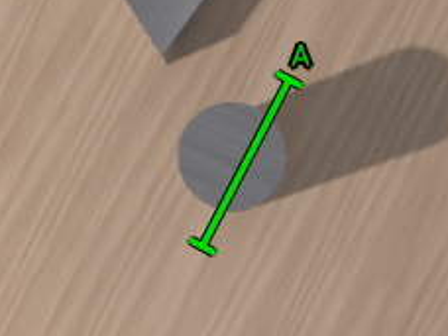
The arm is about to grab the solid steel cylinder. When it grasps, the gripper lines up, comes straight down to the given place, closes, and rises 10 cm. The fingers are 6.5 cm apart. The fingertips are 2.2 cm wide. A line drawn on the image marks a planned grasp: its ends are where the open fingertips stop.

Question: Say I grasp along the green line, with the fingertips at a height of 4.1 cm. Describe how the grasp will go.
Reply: It's held firmly, and lifts cleanly.
